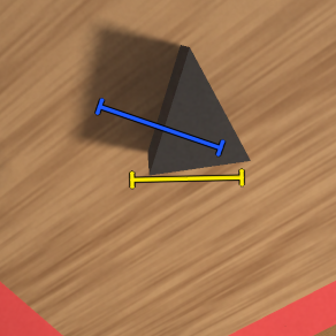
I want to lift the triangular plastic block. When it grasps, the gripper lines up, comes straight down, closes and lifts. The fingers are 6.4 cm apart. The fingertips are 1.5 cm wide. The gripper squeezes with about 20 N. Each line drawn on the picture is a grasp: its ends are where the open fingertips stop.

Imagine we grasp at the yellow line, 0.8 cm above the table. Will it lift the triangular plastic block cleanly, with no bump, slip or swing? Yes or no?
No
